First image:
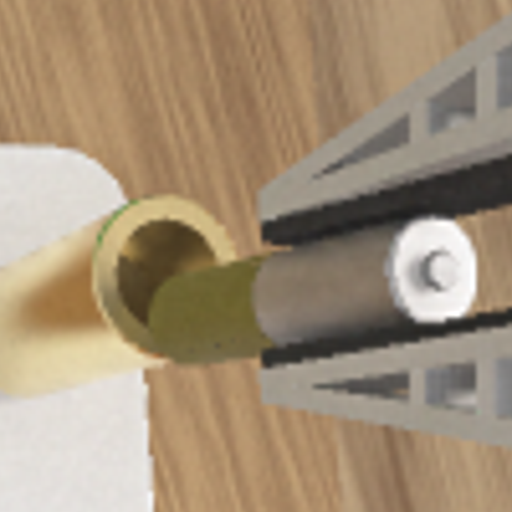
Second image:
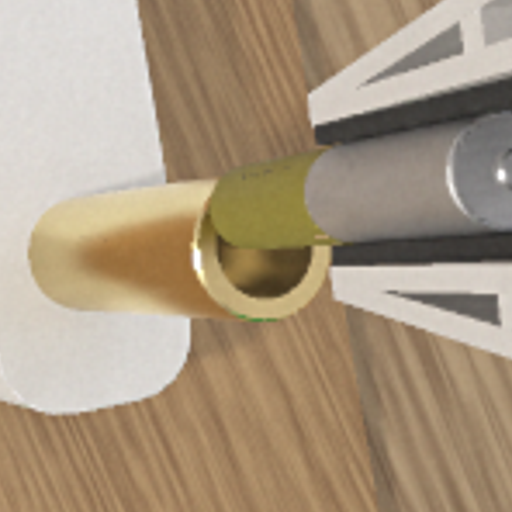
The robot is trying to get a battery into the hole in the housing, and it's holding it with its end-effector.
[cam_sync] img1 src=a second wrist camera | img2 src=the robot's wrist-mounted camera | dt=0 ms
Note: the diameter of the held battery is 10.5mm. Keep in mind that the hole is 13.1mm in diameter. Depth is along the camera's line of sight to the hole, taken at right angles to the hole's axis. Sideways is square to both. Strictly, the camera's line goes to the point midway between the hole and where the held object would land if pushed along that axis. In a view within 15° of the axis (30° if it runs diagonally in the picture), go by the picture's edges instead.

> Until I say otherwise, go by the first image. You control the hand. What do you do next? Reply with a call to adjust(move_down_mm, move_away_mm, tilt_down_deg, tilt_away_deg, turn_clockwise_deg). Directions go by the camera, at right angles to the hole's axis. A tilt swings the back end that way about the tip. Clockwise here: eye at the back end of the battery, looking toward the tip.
adjust(-5.3, 0.0, -3, -5, 0)
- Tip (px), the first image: [187, 321]
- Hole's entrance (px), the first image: [169, 276]
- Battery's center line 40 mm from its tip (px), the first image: [408, 276]
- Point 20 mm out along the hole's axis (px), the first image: [249, 246]
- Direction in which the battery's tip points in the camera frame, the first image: [-0.50, -0.04, 0.86]
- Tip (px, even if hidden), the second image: [249, 207]
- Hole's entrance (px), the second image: [264, 246]
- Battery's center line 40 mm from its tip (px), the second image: [477, 175]
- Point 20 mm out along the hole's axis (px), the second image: [381, 241]
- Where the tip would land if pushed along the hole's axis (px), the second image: [246, 207]
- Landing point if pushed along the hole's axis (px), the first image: [184, 321]
